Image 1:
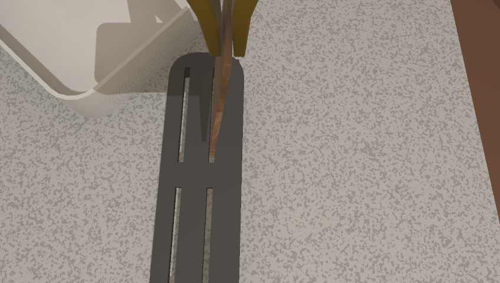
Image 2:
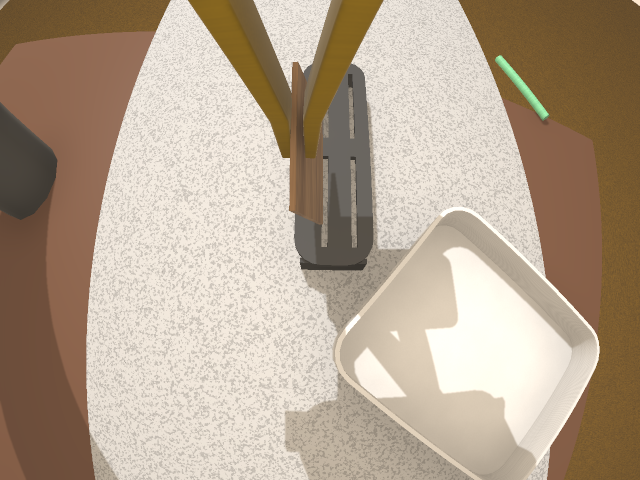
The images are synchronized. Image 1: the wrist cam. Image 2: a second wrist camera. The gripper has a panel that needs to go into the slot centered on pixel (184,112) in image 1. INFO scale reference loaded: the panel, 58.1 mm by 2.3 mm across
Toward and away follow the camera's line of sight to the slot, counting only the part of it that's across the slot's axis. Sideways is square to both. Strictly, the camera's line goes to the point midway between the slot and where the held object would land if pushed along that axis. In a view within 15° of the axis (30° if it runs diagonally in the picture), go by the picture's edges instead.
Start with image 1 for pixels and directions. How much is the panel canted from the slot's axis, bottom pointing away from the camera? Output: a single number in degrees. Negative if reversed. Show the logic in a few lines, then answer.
Bottom at (214, 106)
50 mm back along its center line: (226, 30)
If it were straight, that would be at (202, 55)
The difference has a component of 20.1 px away from the camera
At about 2.37 px/mm, that's 20.1 / 2.37 = 8.5 mm
Its top leans asin(8.5 / 50) = 10° that way, so its bottom points towards the camera
So: -10
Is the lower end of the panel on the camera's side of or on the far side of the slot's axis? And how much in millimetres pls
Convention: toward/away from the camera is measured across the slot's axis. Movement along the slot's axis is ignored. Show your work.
Image 1: bottom at (214, 106), slot at (184, 112)
Image 2: bottom at (320, 170), slot at (354, 199)
Let g be the gap along the axis, d the offset away from image 1's camera, and s the offset to the right in image 1
s ≈ 16.6 mm
In image 1 it looks -3.8 mm out along the axis: 0.39 g + 0.91 d - 0.1 s = -3.8
In image 2 it looks 10.7 mm out along the axis: 0.41 g - 0.73 d - 0.55 s = 10.7
Solving: g = 25.1 mm, d = -13.1 mm
So: camera's side, 13.1 mm
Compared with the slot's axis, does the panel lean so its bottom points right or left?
left
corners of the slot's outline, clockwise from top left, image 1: (184, 67), (190, 67), (183, 162), (177, 162)
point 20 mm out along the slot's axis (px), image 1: (177, 99)
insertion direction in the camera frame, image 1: [-0.01, 0.28, 0.96]
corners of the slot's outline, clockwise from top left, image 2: (350, 156), (355, 156), (357, 247), (351, 247)
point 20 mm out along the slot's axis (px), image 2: (357, 185)
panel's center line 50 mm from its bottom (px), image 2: (300, 140)
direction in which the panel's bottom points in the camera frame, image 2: [0.16, 0.03, 0.99]
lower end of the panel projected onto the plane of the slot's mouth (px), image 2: (320, 189)
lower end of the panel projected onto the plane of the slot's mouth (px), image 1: (218, 122)
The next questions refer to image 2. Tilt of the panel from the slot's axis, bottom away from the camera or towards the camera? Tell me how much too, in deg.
away, 16 deg
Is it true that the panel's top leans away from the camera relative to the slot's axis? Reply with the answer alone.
no
